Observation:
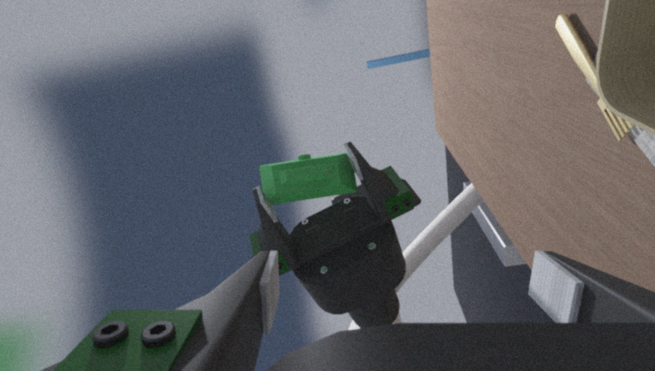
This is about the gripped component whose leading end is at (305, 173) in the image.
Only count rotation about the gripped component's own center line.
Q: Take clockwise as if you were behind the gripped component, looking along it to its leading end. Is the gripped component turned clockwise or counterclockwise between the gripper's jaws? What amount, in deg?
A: counterclockwise, 18 deg

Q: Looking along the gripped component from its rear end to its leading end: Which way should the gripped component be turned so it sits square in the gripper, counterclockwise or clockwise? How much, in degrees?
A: clockwise, 18 deg

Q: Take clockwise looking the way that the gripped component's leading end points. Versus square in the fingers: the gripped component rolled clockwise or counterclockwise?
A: counterclockwise

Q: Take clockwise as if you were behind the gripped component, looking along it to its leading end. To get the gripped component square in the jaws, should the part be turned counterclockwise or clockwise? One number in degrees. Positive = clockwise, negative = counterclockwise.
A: 18
